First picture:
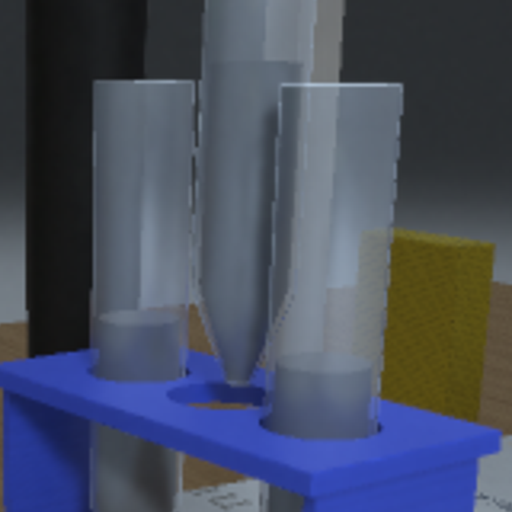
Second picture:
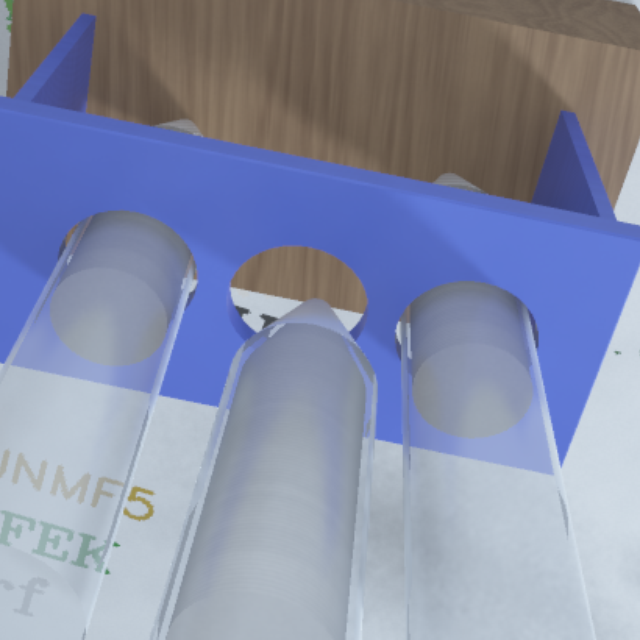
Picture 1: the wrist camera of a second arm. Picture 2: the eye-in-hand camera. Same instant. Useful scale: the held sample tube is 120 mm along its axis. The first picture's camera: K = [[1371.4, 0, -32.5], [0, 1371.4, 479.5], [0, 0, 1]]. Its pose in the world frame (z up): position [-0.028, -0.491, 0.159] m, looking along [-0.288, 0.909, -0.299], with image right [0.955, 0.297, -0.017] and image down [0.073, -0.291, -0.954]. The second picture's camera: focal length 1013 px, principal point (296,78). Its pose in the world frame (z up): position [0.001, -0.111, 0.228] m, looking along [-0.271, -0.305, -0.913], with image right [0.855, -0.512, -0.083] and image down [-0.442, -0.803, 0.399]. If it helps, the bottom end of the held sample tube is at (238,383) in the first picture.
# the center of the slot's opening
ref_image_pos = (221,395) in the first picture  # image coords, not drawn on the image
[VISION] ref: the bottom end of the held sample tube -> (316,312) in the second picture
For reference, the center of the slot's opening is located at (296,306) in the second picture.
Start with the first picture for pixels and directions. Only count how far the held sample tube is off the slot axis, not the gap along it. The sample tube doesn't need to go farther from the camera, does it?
Yes, it does.
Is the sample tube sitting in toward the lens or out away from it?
in
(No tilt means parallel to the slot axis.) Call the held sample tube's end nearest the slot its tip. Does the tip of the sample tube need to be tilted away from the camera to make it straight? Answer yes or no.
yes
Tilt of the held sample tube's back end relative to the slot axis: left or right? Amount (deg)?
right, 1°
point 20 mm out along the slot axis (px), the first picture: (225,305)
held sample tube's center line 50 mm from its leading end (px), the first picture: (251,147)
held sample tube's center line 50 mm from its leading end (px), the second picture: (274,540)
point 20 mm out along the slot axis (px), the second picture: (286,385)
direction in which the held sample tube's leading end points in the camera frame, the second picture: [0.12, -0.33, 0.94]
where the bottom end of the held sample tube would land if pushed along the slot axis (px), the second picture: (317,301)
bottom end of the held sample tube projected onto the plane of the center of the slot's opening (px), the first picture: (237,397)
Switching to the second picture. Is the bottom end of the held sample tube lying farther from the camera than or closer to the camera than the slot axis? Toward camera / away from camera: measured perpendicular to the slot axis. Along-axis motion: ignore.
closer
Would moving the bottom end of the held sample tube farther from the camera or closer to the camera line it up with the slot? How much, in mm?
farther, 1.4 mm
